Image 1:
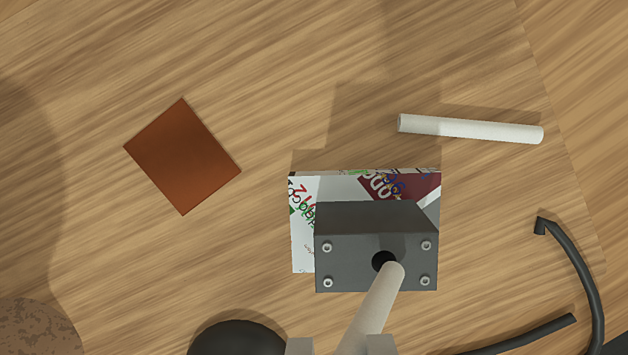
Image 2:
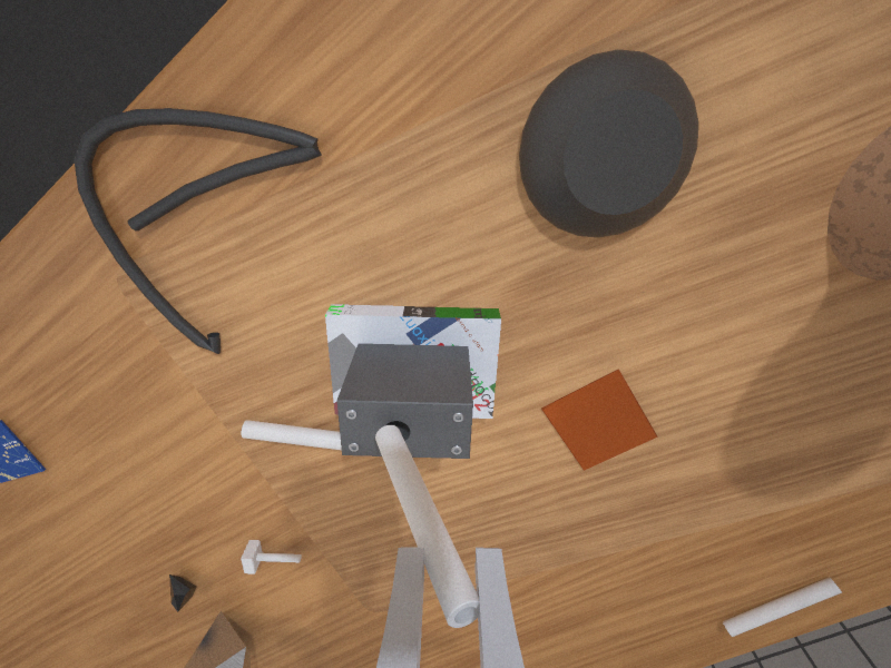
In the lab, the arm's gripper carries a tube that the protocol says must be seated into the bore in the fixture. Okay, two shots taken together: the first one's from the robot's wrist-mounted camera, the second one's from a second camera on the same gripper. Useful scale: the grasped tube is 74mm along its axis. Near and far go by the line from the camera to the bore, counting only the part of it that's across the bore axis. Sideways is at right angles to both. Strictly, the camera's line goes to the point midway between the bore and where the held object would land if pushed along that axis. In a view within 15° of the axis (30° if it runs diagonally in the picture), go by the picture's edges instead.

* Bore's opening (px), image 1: (383, 262)
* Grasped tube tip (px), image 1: (392, 271)
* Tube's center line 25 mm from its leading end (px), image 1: (377, 302)
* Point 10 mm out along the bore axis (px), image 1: (387, 273)
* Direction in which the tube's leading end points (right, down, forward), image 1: [0.39, -0.21, 0.89]
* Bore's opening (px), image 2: (396, 431)
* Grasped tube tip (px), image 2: (387, 435)
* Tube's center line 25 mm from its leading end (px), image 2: (407, 480)
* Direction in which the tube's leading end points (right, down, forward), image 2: [-0.35, -0.43, 0.83]
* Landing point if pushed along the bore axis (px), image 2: (389, 427)
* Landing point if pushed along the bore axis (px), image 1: (390, 266)
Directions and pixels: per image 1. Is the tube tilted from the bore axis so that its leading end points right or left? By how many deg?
20° right
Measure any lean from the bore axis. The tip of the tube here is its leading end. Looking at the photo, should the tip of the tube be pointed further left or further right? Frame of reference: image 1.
It should be pointed further left.
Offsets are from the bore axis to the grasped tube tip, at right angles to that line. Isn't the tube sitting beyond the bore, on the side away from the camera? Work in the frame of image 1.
Yes
